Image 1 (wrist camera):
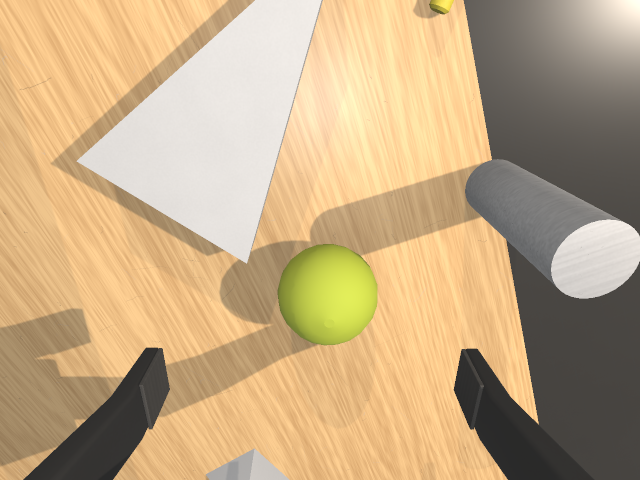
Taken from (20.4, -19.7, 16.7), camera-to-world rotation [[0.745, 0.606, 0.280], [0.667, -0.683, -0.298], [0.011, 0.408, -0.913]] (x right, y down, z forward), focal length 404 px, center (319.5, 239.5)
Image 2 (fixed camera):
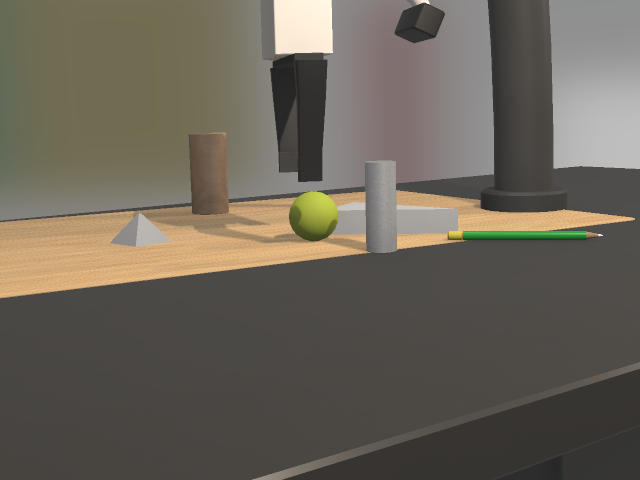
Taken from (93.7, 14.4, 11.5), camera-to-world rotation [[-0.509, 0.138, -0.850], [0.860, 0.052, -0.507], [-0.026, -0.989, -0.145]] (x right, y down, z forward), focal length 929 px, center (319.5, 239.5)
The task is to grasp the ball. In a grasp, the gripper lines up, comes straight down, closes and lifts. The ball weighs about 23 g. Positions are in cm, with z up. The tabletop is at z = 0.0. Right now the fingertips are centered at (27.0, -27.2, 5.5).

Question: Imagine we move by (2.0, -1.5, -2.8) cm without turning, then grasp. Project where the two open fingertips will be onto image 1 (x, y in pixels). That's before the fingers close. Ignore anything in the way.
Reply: (208, 367) and (441, 368)

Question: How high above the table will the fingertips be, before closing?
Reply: 2.7 cm

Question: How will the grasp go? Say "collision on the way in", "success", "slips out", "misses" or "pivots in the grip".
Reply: misses

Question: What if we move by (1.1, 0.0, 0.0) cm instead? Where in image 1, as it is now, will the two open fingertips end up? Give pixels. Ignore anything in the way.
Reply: (191, 384) and (476, 385)

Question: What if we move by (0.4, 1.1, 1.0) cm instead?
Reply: (187, 376) and (501, 377)

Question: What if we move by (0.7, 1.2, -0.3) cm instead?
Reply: (204, 352) and (492, 353)

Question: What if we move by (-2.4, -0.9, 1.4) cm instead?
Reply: (69, 376) and (400, 377)
